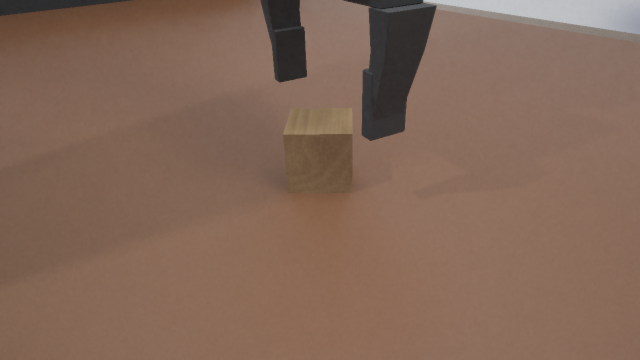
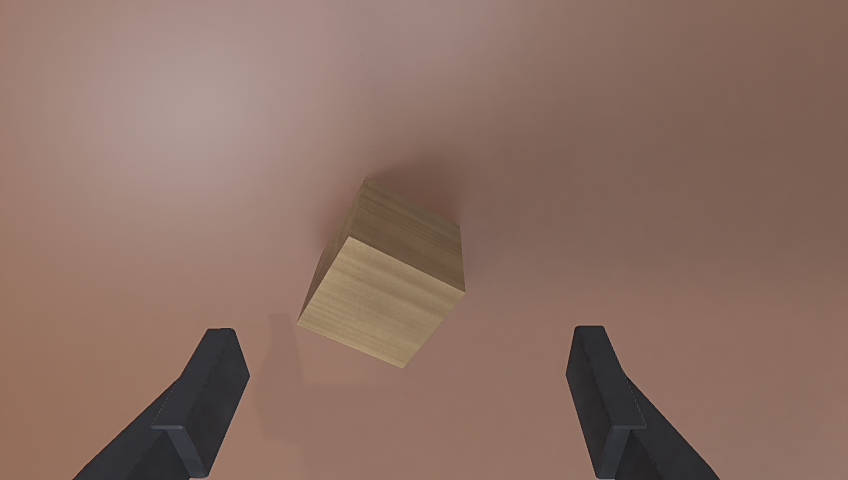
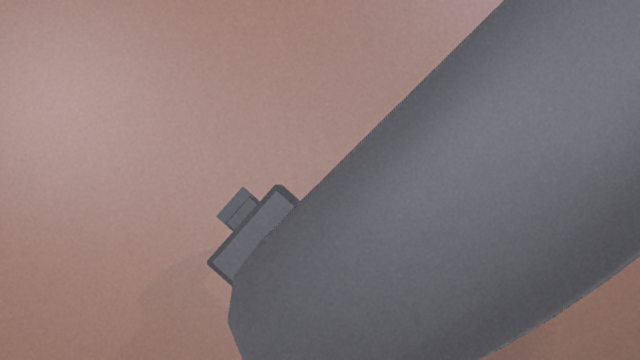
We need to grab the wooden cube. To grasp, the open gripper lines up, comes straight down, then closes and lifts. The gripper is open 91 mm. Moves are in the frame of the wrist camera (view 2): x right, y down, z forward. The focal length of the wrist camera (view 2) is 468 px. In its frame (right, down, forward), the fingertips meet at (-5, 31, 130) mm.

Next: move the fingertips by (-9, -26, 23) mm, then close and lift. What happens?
It's held firmly, and lifts cleanly.
